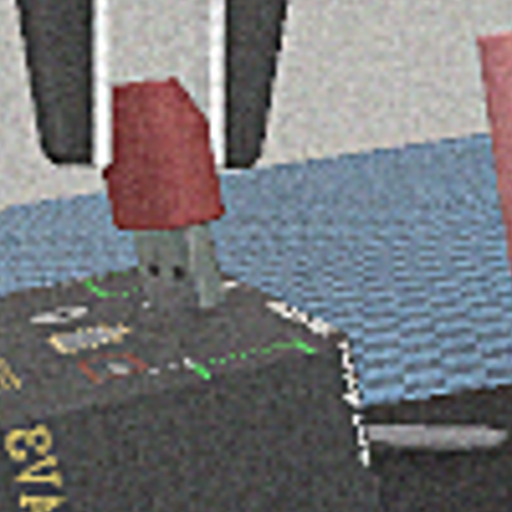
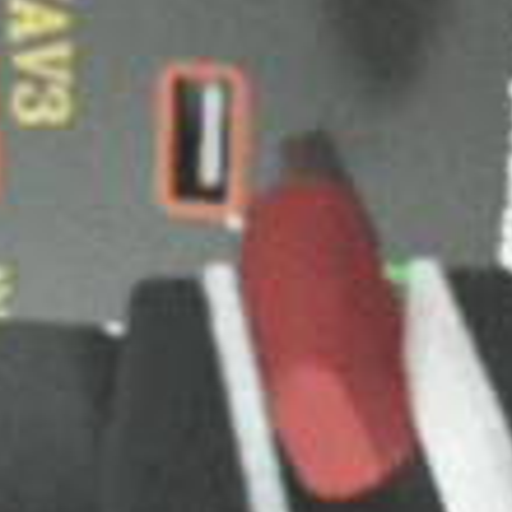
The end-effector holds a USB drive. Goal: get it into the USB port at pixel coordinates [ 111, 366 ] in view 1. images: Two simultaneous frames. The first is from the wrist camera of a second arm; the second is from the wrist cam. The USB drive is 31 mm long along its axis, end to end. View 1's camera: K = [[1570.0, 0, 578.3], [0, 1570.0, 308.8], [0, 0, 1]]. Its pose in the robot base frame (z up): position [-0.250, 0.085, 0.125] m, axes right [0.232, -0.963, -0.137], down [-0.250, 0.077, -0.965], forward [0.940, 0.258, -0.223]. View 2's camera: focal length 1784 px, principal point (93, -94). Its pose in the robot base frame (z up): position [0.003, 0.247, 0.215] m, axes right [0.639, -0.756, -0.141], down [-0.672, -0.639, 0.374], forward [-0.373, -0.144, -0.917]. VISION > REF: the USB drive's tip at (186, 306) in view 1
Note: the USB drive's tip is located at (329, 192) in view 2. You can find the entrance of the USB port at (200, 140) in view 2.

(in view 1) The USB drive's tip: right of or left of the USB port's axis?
right
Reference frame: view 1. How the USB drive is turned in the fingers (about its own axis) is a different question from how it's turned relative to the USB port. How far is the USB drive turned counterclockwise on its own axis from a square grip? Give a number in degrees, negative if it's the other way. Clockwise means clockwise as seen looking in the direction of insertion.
+26.3
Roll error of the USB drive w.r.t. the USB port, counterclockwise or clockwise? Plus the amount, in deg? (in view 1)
26.3 degrees counterclockwise
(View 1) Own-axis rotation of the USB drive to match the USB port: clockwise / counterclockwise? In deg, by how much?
26.3 degrees clockwise
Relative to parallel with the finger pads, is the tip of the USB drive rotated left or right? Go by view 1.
right
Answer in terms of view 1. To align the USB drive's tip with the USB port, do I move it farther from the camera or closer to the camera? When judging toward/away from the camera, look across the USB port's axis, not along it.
closer
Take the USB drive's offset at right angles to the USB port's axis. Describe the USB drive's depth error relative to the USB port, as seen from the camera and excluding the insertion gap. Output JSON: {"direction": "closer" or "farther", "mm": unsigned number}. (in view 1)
{"direction": "farther", "mm": 1.2}
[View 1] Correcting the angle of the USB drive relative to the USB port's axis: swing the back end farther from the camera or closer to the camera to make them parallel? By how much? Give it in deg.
0.0 degrees
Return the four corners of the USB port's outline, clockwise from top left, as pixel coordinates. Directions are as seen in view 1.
(84, 362), (122, 354), (139, 369), (100, 379)
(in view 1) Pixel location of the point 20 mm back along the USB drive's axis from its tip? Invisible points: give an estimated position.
(158, 165)
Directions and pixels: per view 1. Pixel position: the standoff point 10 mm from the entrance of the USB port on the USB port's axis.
(96, 296)
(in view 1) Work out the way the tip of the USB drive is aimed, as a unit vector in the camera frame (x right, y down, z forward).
[0.14, 0.97, 0.22]
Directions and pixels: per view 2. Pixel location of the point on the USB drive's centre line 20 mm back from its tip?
(324, 332)
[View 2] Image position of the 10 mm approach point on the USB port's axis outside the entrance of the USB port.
(190, 200)
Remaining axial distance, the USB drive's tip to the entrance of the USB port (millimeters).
6.0 mm
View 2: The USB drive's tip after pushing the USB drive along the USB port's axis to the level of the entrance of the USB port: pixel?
(331, 156)
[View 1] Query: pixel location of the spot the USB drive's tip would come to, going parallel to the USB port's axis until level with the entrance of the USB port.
(194, 347)
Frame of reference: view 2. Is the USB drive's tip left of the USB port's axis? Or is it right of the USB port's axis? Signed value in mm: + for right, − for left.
+11.5
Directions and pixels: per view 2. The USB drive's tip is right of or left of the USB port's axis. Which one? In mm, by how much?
11.5 mm right
